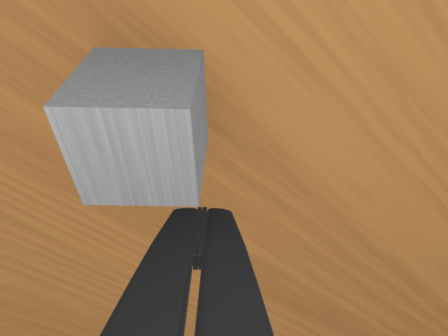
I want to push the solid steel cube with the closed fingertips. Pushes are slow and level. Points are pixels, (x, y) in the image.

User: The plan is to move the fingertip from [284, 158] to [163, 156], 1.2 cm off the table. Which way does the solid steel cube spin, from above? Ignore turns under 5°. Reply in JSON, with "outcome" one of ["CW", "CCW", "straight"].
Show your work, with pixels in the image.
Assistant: In the image, it goes mostly left.
The center of mass is at [144, 125]. Projected to the push's height, it's at [146, 121].
The push's line passes below the center of mass.
Pushing left, below the center of mass, turns it clockwise.
Answer: {"outcome": "CW"}
